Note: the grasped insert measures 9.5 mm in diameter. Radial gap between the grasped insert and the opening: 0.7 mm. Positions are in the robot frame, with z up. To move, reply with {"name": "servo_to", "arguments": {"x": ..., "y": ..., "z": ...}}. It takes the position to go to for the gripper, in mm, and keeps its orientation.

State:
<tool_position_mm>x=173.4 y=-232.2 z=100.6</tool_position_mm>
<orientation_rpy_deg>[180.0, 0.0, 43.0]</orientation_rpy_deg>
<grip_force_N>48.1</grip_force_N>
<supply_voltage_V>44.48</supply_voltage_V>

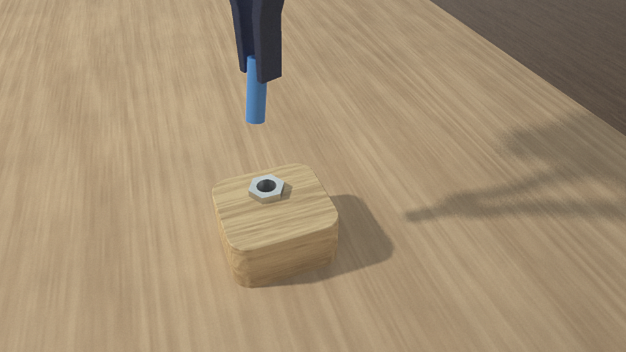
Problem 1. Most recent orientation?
[180.0, 0.0, 43.0]
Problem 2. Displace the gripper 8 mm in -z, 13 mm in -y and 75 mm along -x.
{"name": "servo_to", "arguments": {"x": 98.4, "y": -245.2, "z": 92.6}}
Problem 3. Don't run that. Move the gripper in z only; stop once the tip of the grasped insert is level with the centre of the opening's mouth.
{"name": "servo_to", "arguments": {"x": 173.4, "y": -232.2, "z": 56.7}}
